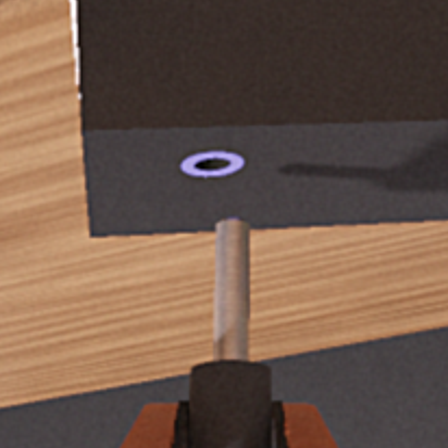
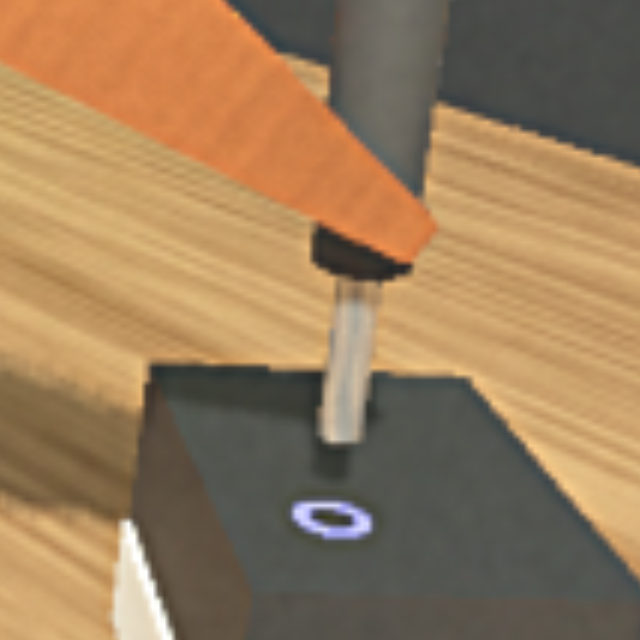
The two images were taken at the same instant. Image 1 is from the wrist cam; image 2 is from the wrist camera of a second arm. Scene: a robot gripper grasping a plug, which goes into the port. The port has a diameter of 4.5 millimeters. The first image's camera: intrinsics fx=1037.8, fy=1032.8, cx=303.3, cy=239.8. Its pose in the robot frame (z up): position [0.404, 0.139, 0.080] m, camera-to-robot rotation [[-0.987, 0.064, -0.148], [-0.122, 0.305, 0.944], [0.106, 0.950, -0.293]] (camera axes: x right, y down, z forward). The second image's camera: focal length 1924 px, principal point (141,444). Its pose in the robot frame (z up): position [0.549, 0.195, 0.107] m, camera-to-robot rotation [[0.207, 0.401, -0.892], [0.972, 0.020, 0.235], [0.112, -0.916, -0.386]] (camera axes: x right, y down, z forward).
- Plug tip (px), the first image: (233,221)
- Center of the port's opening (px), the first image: (212,164)
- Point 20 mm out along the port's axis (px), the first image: (226,327)
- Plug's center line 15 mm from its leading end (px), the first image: (231,344)
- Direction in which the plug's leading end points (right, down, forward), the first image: [-0.01, -0.93, 0.38]
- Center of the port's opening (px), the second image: (332,518)
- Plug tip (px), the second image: (339,438)
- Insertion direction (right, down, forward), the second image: [-0.11, 0.92, 0.39]
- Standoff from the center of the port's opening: 7.4 mm
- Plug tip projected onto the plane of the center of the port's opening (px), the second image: (327,510)
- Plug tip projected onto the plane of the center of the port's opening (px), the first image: (227,163)
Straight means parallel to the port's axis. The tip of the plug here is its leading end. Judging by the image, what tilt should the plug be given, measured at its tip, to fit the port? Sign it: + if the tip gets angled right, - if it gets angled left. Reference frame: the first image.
-6°
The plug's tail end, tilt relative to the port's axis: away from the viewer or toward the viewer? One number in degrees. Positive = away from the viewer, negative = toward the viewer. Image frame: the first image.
-5
